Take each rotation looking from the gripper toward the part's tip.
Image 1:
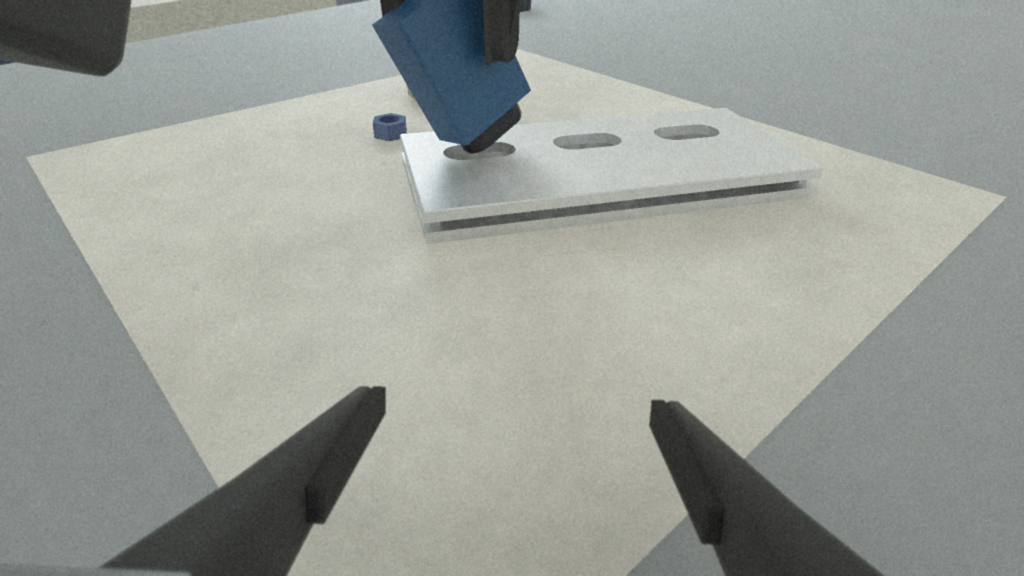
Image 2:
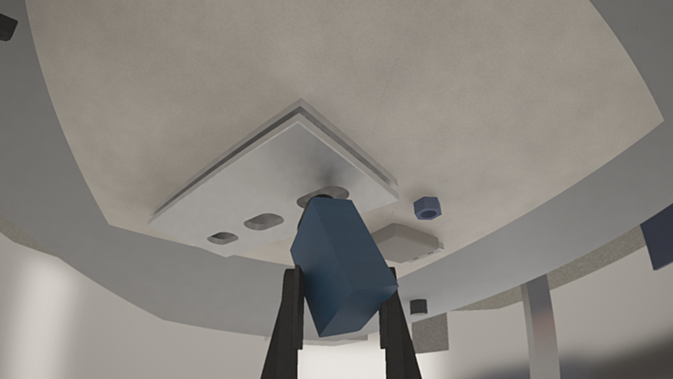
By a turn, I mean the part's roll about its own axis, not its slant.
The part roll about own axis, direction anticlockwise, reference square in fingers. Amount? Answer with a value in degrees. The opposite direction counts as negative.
-26
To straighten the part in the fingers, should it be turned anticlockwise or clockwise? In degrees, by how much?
26 degrees anticlockwise
